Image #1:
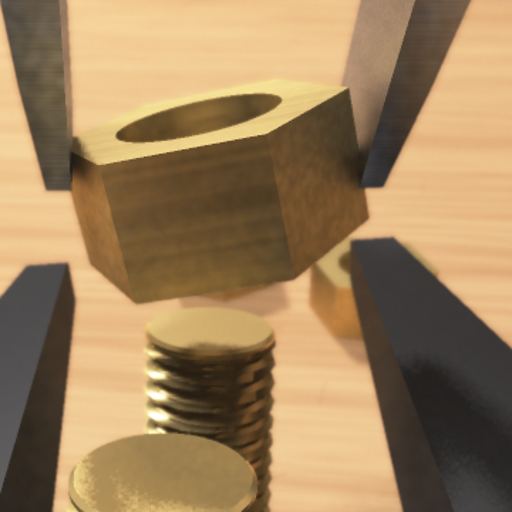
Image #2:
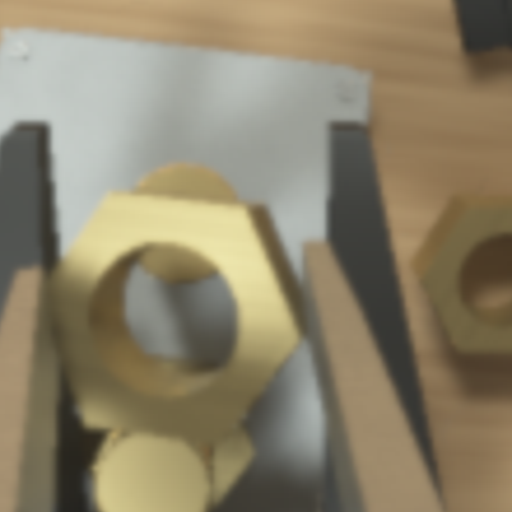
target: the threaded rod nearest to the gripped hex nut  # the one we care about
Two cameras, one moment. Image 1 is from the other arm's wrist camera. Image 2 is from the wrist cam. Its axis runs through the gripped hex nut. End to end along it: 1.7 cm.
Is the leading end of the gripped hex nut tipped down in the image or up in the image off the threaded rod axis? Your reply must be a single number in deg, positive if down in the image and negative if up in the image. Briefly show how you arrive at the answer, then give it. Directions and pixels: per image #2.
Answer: Leading end at [193, 304]
10 mm back along its center line: [176, 313]
If it were straight, that would be at [192, 308]
The difference has a component of 5.2 px down in the image
At about 7.21 px/mm, that's 5.2 / 7.21 = 0.7 mm
Its rear end leans asin(0.7 / 10) = 4° that way, so its leading end points up in the image
Final answer: -4
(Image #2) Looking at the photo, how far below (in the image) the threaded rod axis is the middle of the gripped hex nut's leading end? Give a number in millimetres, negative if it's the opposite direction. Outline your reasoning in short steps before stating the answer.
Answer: Leading end at [193, 304], threaded rod at [183, 223]
Gap along the axis ≈ 16.0 mm
Pushed straight on, it lands at [194, 299]
Its miss has a component of 75.9 px down in the image
Scale that way ≈ 6.24 px/mm
Offset = 75.9 / 6.24 = 12.2 mm
Final answer: 12.2
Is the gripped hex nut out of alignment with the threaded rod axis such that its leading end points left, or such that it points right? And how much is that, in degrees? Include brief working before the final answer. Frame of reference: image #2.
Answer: Leading end at [193, 304]
10 mm back along its center line: [176, 313]
If it were straight, that would be at [192, 308]
The difference has a component of 16.1 px left
At about 7.22 px/mm, that's 16.1 / 7.22 = 2.2 mm
Its rear end leans asin(2.2 / 10) = 13° that way, so its leading end points right
Final answer: 13° right
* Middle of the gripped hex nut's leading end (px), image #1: [226, 244]
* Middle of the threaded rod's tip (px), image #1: [209, 327]
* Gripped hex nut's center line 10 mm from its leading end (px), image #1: [209, 170]
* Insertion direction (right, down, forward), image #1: [-0.01, 0.96, 0.27]
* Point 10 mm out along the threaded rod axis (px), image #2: [182, 222]
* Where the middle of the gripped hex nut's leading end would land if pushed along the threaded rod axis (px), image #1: [223, 359]
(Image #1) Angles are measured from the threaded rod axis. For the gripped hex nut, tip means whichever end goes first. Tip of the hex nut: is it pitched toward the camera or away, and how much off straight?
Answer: Away, 5°
